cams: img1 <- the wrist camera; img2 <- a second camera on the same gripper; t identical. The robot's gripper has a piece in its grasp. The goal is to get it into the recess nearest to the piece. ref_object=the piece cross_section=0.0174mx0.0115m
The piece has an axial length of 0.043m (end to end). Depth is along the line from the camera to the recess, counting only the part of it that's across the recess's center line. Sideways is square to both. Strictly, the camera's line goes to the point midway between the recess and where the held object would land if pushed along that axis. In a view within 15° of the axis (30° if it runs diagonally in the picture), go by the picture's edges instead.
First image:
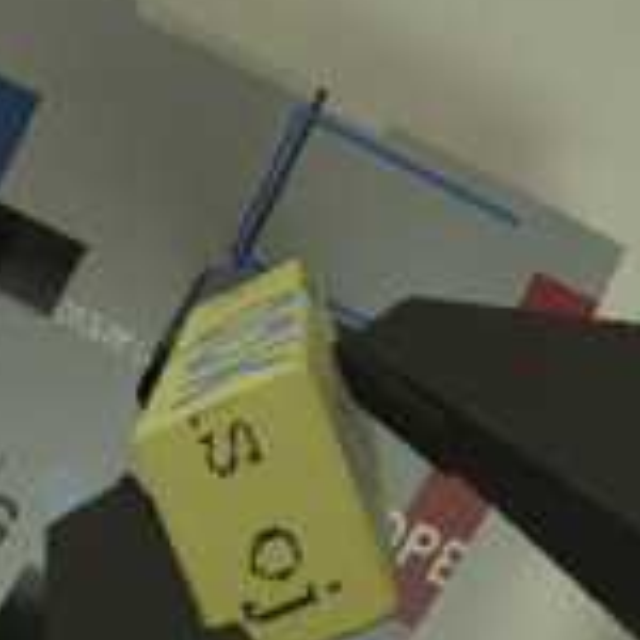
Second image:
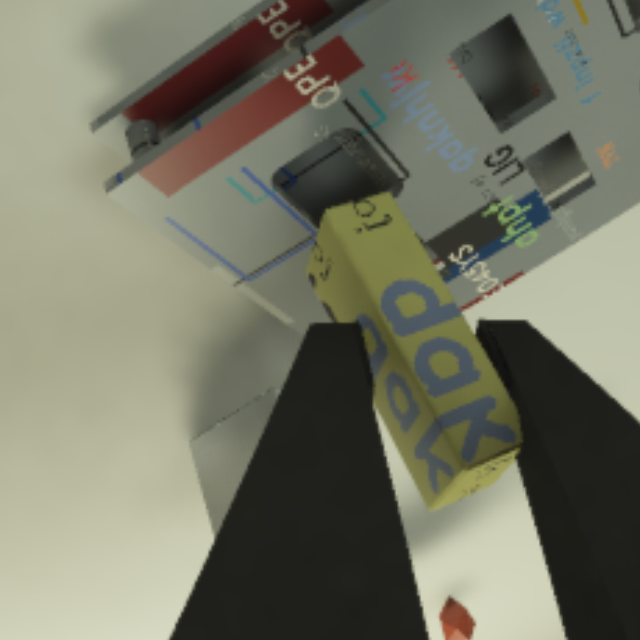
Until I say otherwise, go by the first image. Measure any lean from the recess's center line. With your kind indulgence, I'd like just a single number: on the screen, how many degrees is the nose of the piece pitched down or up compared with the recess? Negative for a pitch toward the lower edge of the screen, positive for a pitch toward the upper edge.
-2°

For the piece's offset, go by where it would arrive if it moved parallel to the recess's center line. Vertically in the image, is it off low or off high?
High

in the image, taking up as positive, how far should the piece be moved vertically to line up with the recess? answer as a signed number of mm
-2.7 mm

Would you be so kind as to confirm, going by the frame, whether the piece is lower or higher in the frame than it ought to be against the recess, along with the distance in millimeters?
Higher, 2.7 mm

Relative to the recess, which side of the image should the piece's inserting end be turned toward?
Left

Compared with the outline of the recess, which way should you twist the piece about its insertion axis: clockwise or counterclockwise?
Twist it counterclockwise.

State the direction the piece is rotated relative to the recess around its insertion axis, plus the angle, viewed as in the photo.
clockwise, 37°
